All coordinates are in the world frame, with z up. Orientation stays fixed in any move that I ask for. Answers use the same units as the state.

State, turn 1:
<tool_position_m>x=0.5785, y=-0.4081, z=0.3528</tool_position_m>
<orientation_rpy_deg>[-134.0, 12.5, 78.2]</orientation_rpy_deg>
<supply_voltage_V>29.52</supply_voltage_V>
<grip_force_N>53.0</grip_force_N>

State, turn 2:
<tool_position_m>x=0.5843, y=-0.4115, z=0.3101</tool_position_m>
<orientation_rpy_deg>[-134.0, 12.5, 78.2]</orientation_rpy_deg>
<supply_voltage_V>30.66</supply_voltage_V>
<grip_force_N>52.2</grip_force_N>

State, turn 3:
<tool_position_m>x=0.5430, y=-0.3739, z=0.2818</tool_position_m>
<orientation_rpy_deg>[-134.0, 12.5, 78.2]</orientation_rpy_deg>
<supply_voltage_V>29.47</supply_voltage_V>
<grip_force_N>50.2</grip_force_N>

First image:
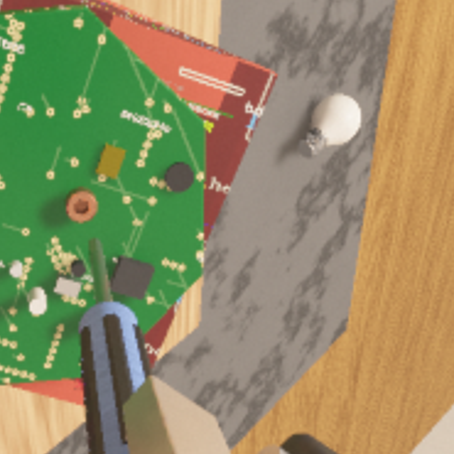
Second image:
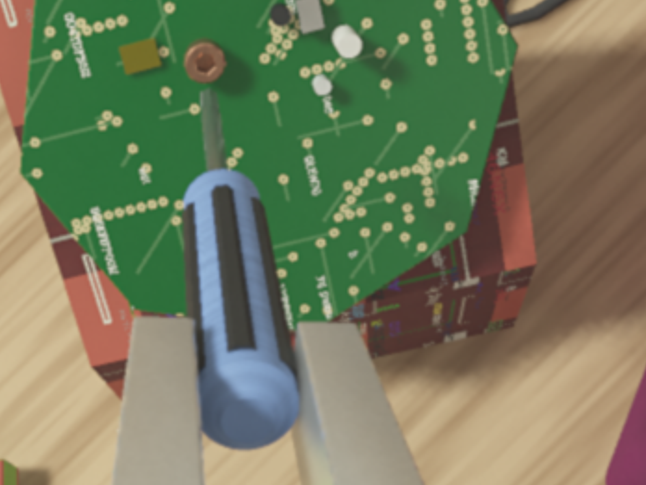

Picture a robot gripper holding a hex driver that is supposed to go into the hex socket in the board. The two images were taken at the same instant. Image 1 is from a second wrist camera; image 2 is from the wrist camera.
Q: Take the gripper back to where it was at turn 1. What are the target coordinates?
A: x=0.5785, y=-0.4081, z=0.3528
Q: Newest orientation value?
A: [-134.0, 12.5, 78.2]
